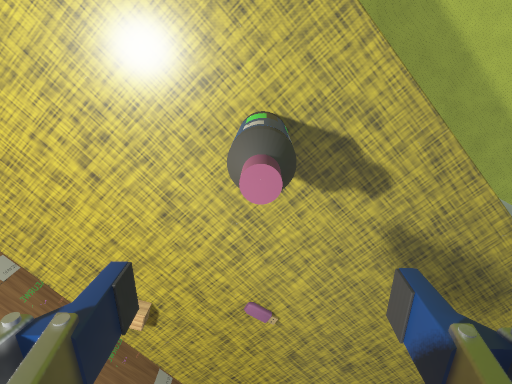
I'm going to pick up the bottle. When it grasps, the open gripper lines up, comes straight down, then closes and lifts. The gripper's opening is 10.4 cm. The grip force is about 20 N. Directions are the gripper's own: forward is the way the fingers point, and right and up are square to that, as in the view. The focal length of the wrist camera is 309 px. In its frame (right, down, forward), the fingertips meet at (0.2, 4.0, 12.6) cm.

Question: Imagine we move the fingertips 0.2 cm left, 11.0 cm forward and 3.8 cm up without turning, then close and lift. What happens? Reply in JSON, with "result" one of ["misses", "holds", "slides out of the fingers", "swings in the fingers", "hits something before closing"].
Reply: {"result": "slides out of the fingers"}

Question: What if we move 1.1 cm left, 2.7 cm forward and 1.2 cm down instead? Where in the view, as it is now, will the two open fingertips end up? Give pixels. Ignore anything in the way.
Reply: (138, 270) and (344, 275)

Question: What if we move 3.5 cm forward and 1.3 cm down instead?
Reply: (165, 263) and (360, 268)

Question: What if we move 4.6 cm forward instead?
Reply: (168, 232) and (358, 236)

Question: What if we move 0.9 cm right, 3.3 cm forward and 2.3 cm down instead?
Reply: (182, 281) and (377, 285)
